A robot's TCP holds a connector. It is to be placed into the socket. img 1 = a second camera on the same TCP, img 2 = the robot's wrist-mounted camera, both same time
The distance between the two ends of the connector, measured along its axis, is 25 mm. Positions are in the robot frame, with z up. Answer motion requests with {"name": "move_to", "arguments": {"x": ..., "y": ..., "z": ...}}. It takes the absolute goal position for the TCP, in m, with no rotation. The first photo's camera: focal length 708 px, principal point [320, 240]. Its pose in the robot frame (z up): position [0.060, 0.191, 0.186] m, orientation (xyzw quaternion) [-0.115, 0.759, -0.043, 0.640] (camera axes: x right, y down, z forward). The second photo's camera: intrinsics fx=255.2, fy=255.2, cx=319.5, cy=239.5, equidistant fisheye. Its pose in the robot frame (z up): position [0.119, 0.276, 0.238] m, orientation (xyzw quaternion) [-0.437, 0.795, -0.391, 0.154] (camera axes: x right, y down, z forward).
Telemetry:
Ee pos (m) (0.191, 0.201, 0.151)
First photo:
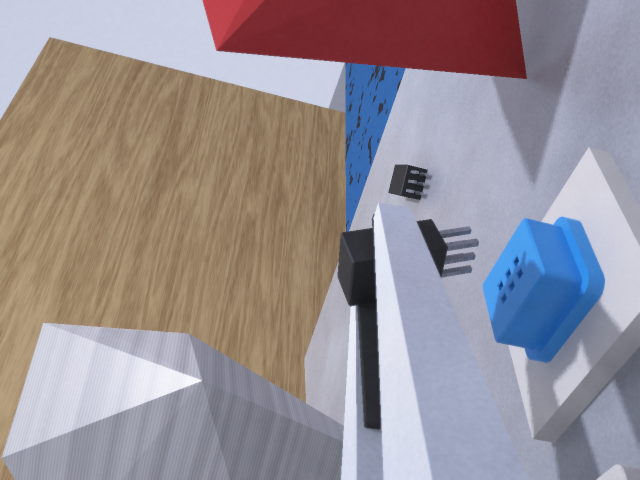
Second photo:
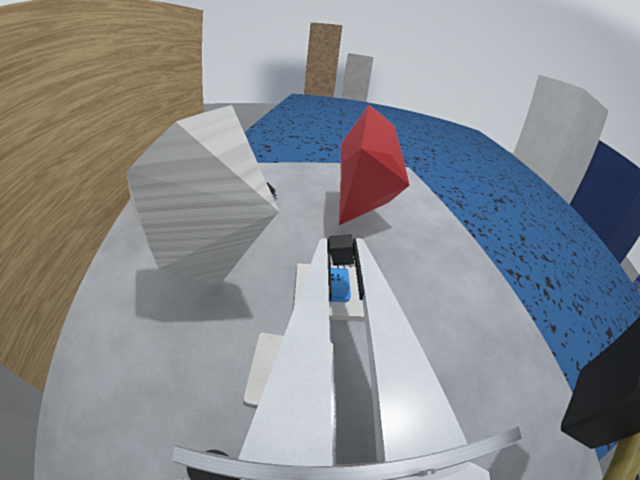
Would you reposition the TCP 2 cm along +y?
{"name": "move_to", "arguments": {"x": 0.191, "y": 0.221, "z": 0.151}}
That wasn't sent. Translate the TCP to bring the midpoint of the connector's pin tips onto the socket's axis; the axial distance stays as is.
{"name": "move_to", "arguments": {"x": 0.194, "y": 0.205, "z": 0.151}}
